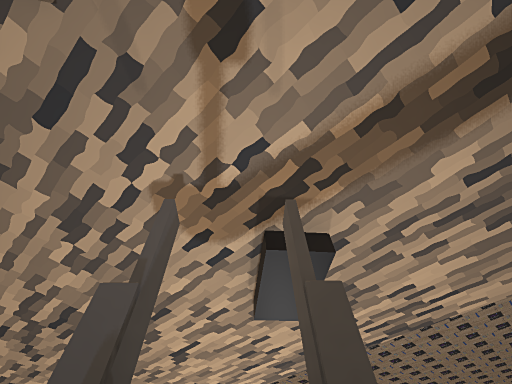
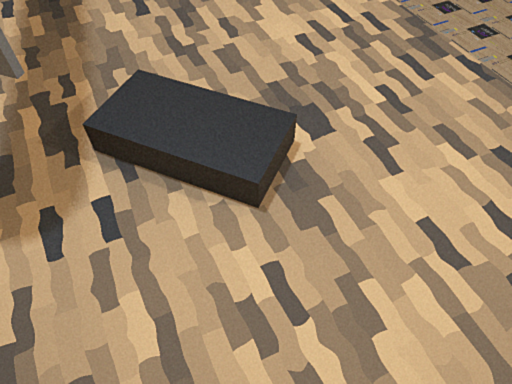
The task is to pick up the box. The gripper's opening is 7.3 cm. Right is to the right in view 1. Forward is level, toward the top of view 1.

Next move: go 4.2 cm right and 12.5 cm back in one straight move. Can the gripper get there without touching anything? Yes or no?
Yes
